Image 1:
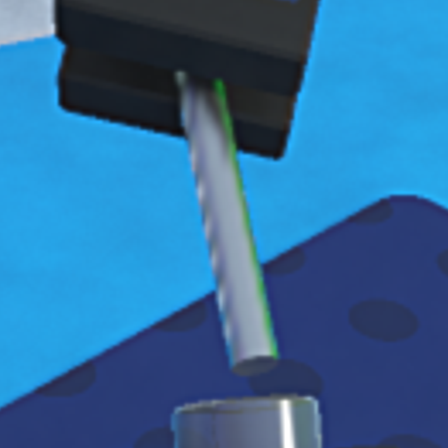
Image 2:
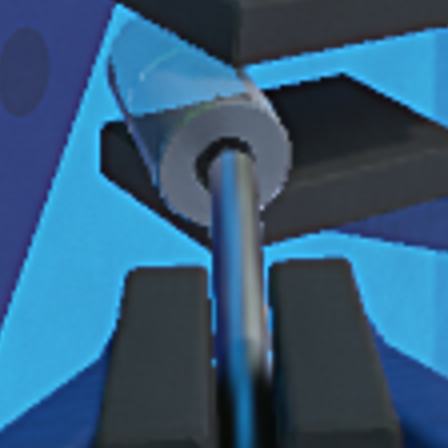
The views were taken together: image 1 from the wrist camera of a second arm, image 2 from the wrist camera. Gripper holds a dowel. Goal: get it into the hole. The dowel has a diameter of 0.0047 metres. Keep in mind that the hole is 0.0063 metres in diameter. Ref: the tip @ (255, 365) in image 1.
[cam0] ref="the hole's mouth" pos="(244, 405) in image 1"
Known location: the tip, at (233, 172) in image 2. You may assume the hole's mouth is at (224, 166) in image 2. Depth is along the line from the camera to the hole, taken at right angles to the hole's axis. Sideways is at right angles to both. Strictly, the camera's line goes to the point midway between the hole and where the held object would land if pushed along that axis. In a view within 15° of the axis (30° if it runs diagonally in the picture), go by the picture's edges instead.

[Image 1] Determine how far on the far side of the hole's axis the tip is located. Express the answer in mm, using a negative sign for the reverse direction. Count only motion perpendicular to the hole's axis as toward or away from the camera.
0.3
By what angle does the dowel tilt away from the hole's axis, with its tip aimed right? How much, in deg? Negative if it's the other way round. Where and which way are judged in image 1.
6
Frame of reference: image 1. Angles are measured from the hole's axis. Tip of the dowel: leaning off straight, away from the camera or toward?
Toward
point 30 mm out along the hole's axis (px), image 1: (219, 89)
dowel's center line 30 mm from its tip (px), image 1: (200, 88)
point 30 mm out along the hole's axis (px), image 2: (318, 333)
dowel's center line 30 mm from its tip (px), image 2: (244, 378)
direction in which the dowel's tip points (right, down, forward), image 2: [-0.04, -0.67, 0.74]
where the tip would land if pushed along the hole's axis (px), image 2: (222, 154)
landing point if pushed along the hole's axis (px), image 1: (258, 404)
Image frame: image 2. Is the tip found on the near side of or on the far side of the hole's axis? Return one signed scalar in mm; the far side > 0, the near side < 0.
-1.3
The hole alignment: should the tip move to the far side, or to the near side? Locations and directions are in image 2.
far side
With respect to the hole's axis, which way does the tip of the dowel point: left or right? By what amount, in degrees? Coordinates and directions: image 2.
right, 15°
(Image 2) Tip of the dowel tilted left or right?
Right
